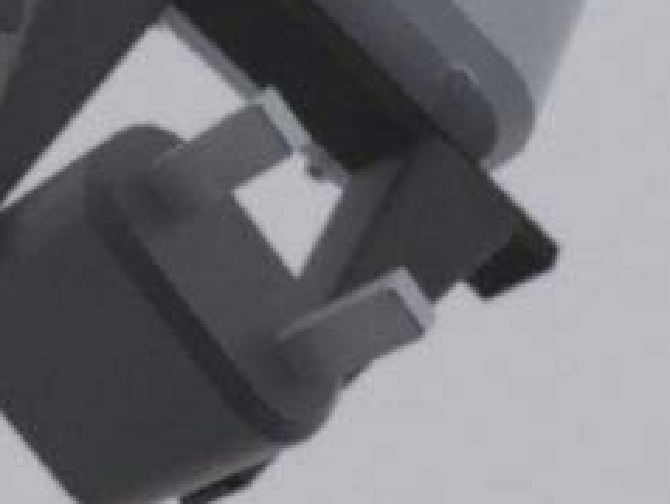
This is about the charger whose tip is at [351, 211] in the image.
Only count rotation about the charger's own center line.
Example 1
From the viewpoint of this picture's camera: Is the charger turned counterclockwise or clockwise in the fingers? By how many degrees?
12° clockwise

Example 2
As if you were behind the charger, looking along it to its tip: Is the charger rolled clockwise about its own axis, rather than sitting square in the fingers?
No

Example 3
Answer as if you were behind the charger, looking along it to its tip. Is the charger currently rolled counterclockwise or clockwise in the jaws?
Counterclockwise

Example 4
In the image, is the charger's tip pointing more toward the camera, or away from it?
Toward
